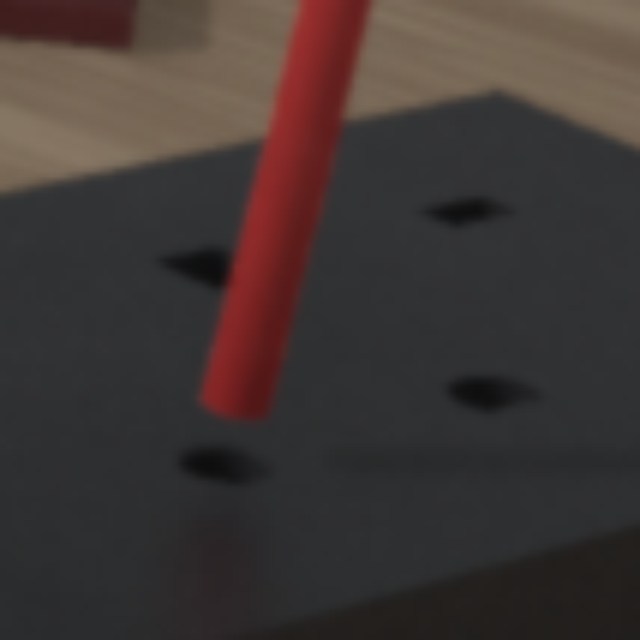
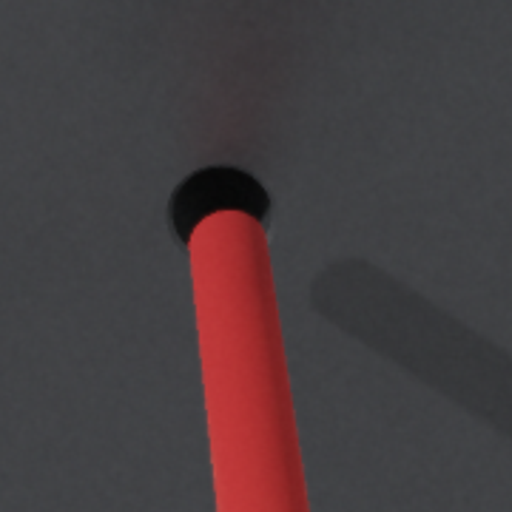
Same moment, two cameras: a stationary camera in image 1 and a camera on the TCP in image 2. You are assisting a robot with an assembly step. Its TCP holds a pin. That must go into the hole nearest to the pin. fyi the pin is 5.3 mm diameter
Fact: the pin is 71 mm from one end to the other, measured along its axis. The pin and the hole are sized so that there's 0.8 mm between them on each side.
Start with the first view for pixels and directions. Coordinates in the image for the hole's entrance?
[225, 464]
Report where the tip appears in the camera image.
[235, 405]
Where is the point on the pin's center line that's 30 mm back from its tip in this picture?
[325, 43]
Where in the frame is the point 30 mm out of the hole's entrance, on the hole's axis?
[267, 94]
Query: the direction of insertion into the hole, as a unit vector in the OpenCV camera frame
[-0.12, 0.92, 0.37]
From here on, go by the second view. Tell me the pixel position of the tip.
[228, 244]
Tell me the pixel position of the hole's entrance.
[222, 215]
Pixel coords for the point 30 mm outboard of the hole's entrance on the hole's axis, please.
[223, 425]
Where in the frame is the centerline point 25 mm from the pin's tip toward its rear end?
[256, 460]
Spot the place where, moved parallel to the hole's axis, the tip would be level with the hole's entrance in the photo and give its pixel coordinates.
[228, 215]
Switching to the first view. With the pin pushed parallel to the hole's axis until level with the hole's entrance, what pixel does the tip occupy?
[228, 462]
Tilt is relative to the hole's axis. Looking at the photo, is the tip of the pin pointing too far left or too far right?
It's pointing too far left.
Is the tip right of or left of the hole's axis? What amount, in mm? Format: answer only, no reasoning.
Right, 0.2 mm
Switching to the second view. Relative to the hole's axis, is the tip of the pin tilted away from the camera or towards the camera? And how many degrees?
Towards, 6°
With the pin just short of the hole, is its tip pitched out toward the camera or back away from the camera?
Out toward the camera
